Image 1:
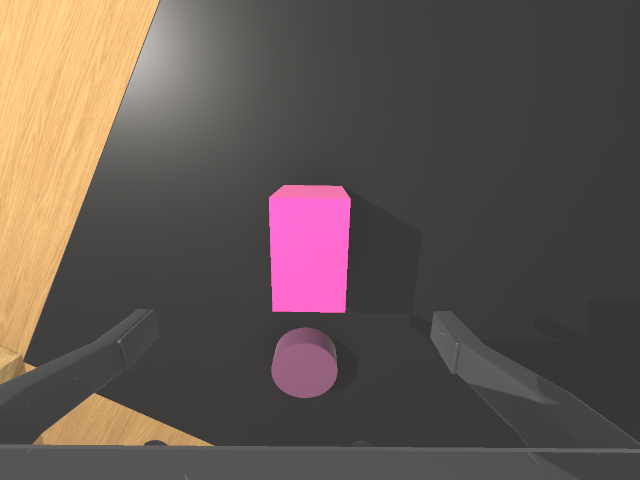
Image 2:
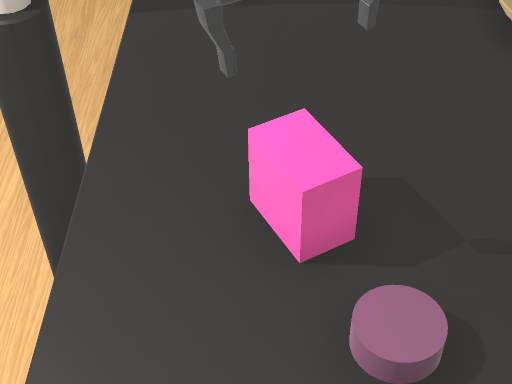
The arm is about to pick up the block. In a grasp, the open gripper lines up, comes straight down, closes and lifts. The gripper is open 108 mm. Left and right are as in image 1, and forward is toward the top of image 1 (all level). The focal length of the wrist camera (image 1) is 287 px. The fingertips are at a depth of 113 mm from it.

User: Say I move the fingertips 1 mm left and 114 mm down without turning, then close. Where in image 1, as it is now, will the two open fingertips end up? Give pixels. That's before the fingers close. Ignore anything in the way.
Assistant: (236, 239) and (376, 239)

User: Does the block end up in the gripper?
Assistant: Yes

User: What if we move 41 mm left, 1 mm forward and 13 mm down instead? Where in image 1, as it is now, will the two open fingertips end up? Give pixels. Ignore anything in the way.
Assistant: (80, 302) and (326, 304)
